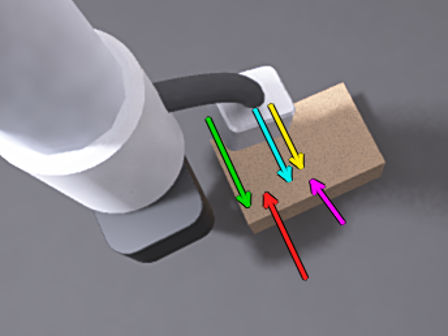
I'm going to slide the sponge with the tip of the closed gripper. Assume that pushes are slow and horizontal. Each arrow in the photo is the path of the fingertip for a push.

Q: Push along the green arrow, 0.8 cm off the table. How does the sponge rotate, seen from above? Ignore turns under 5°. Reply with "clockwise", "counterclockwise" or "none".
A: counterclockwise
